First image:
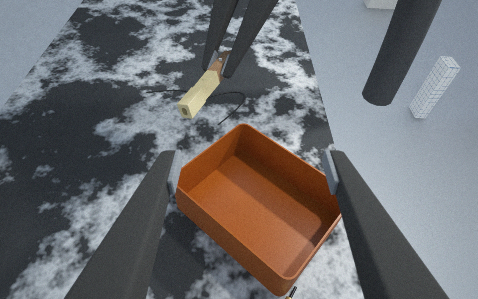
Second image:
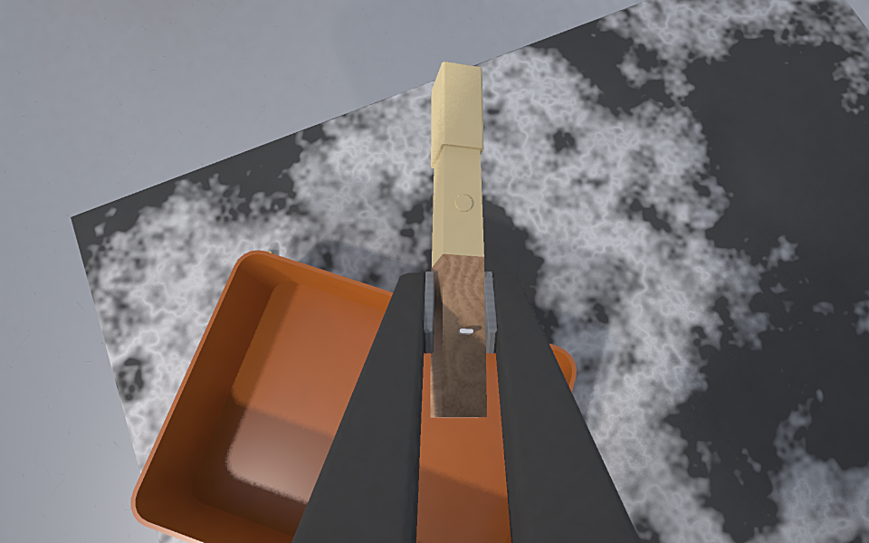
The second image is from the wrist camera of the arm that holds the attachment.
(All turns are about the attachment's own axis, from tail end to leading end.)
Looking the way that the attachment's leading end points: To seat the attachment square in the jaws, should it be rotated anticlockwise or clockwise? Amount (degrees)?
Anticlockwise, 14 deg
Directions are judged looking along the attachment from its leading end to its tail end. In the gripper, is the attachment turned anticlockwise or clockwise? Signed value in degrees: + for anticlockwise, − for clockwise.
14
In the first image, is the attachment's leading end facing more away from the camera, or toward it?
Toward
